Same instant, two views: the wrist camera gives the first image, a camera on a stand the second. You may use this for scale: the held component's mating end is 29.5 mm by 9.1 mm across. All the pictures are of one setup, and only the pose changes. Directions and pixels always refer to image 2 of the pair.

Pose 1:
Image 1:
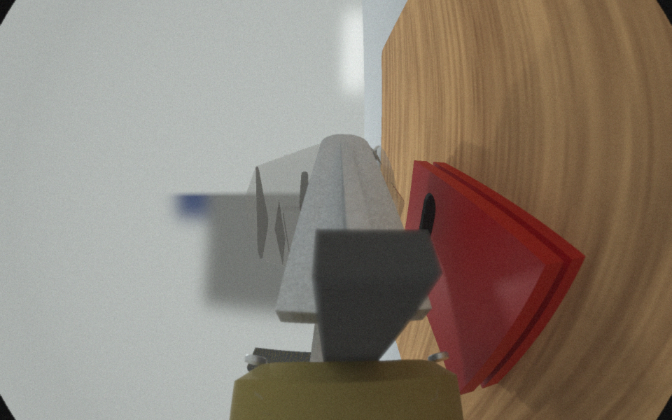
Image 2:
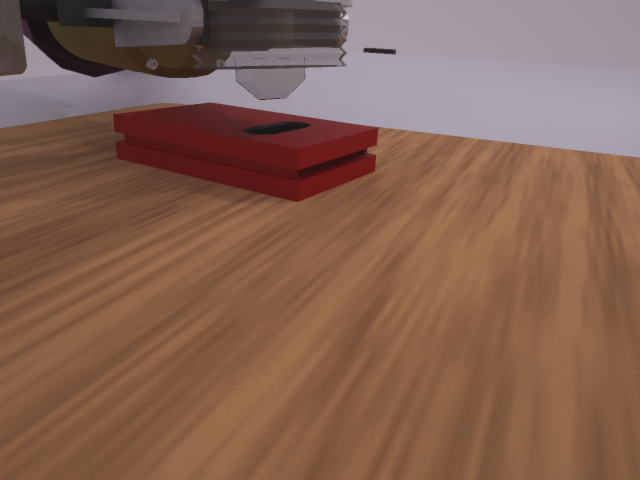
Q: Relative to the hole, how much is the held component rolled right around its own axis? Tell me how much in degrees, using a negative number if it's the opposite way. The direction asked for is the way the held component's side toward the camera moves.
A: -18

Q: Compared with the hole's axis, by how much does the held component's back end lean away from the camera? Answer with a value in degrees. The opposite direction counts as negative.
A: 3

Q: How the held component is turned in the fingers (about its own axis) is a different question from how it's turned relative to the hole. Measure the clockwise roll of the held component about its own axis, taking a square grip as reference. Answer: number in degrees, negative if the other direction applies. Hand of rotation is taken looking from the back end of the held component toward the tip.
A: 0
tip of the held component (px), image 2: (272, 98)
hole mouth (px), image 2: (278, 127)
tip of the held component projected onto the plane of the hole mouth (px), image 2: (272, 131)
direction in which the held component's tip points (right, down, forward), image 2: [0.01, 0.95, 0.32]

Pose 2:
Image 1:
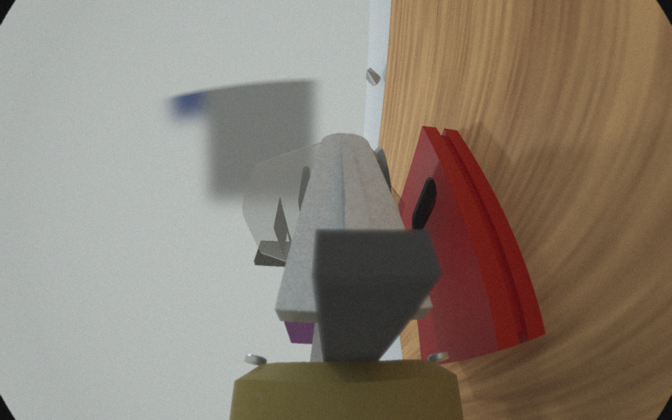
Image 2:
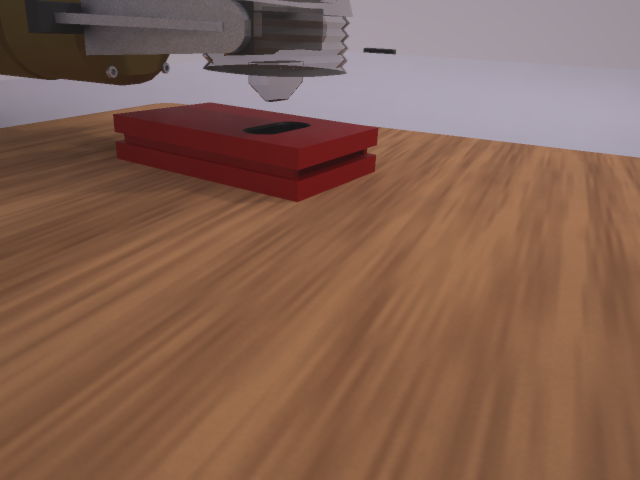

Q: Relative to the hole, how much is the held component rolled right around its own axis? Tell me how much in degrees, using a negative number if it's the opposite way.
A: 0

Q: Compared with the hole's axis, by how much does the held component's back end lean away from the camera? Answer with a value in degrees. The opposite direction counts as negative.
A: 0

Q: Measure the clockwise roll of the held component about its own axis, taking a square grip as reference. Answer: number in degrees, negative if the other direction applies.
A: 9
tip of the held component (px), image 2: (276, 100)
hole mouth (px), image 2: (278, 127)
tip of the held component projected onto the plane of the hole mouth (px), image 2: (276, 127)
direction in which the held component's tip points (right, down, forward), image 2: [-0.05, 0.93, 0.36]

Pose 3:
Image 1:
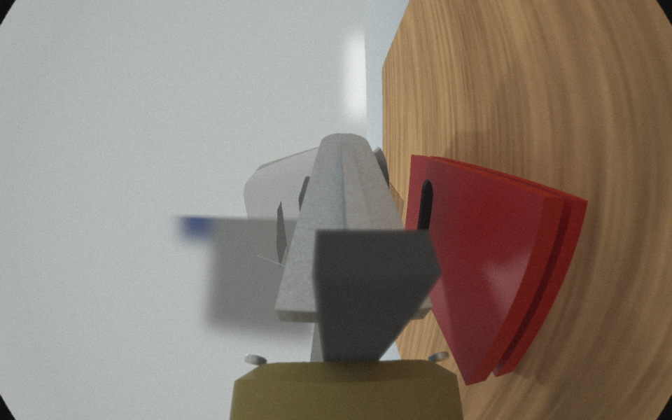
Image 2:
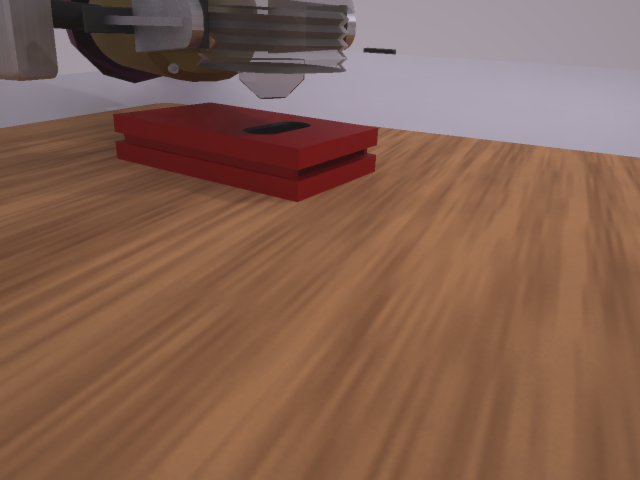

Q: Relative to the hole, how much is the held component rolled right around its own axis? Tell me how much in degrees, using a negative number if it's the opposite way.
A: -14

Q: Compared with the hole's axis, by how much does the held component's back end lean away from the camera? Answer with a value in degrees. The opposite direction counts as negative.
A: 0

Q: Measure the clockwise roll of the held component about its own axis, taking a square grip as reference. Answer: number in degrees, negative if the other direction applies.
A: -10
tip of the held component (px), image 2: (272, 97)
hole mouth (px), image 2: (278, 127)
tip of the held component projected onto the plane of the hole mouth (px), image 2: (272, 127)
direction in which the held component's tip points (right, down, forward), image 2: [-0.05, 0.93, 0.36]

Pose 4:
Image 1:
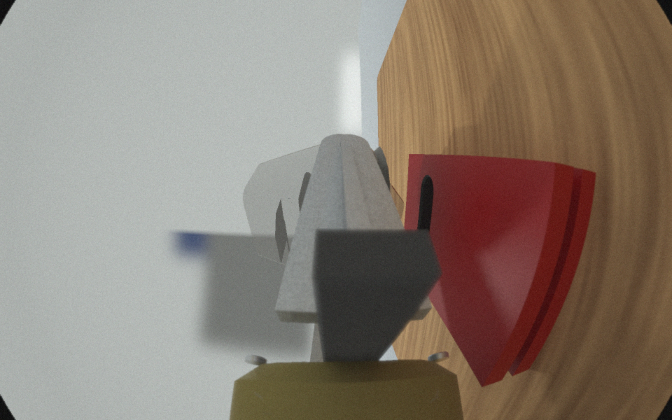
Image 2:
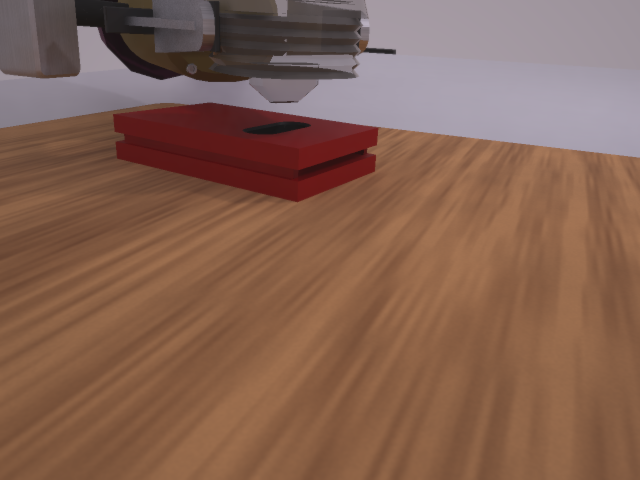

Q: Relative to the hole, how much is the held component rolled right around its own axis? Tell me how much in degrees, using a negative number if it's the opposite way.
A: -25

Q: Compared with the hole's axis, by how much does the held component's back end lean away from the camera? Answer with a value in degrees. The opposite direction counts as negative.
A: -1

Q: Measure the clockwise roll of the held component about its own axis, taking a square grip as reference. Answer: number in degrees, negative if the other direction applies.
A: -4
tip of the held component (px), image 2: (284, 102)
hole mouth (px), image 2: (278, 127)
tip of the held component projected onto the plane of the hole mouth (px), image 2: (283, 128)
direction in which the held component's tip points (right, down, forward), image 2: [-0.06, 0.93, 0.37]

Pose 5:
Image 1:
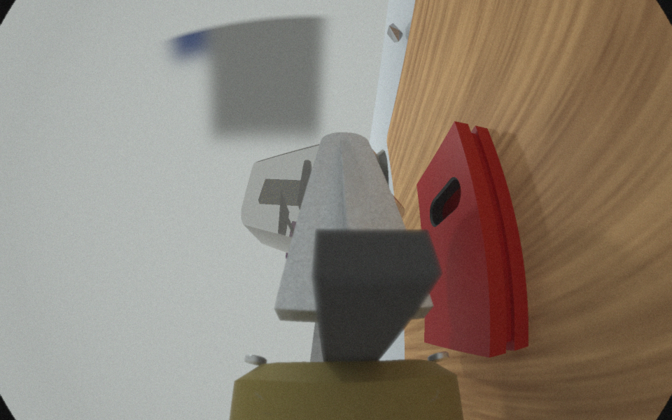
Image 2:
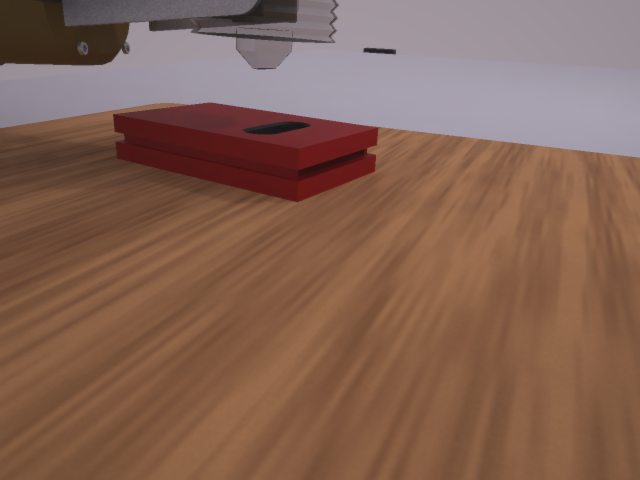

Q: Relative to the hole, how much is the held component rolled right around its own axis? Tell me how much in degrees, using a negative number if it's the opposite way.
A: 0

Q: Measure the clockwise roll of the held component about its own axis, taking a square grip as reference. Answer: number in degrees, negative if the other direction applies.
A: 24
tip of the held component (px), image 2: (264, 68)
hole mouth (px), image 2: (278, 127)
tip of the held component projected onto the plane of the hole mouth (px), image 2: (264, 125)
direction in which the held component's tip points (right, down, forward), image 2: [-0.07, 0.93, 0.36]
